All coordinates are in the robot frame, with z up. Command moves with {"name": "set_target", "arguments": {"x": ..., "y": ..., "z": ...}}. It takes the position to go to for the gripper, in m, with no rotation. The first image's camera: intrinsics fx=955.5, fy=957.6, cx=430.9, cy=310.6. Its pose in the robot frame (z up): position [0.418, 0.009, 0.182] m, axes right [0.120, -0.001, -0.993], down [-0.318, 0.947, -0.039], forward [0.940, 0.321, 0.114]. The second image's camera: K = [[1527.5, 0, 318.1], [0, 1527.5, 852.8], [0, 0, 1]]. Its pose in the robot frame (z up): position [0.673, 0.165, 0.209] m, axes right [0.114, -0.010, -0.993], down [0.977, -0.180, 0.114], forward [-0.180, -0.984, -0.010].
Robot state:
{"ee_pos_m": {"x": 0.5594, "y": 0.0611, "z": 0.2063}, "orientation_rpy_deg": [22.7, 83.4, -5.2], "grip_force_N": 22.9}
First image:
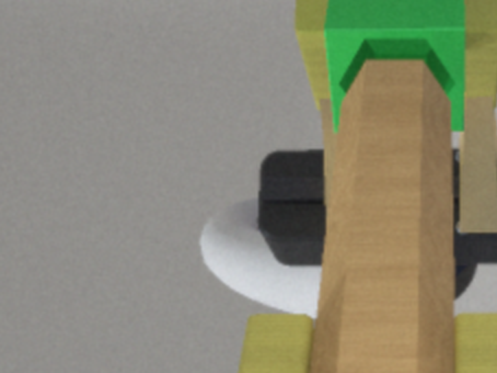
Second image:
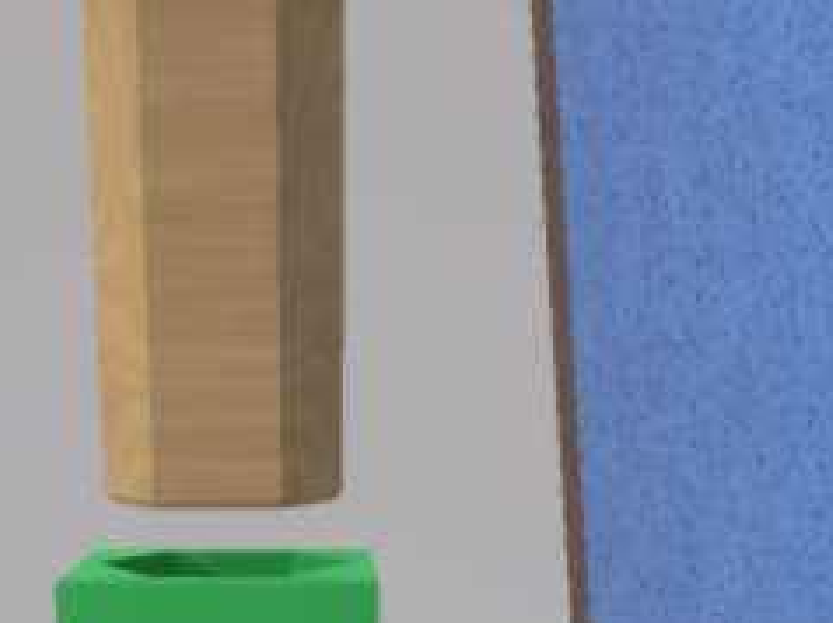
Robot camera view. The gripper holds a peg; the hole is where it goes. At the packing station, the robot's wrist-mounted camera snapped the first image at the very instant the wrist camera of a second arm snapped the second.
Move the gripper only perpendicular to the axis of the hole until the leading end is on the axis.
{"name": "set_target", "arguments": {"x": 0.5593, "y": 0.0609, "z": 0.2063}}

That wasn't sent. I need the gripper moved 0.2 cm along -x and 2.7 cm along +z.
{"name": "set_target", "arguments": {"x": 0.5574, "y": 0.0611, "z": 0.2333}}
